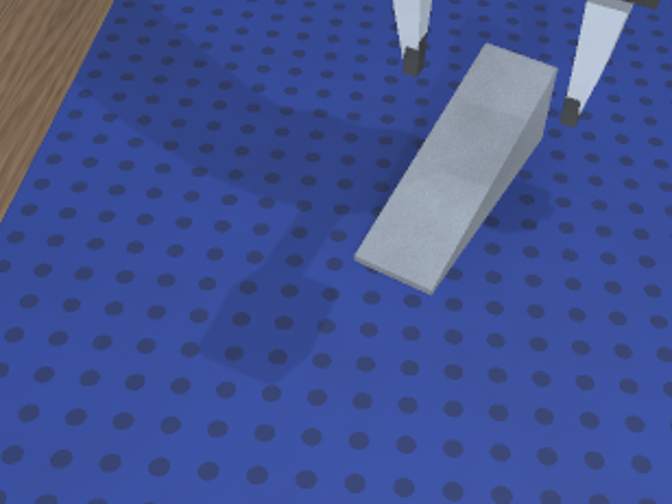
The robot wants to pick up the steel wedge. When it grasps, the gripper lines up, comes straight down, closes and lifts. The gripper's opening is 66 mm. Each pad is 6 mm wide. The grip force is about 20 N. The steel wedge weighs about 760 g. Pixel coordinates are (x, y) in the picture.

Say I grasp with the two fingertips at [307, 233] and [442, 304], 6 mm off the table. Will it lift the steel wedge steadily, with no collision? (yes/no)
no
